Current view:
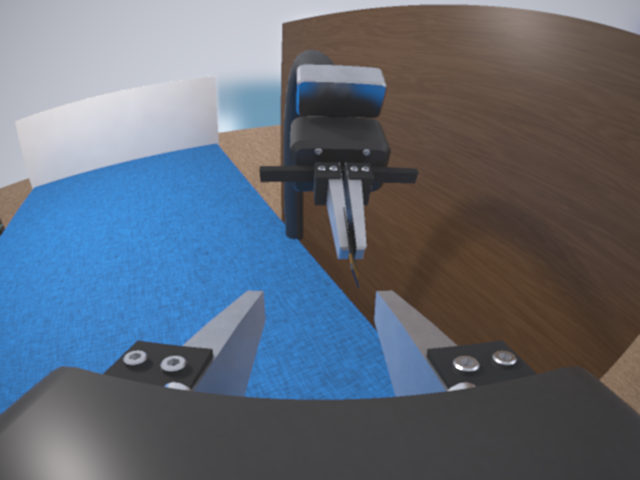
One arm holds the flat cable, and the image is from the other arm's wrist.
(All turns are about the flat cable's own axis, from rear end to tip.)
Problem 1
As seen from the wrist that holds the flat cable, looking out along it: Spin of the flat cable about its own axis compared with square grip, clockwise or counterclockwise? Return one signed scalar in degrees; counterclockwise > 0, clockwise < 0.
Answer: -18
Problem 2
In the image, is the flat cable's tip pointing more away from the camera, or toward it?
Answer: toward
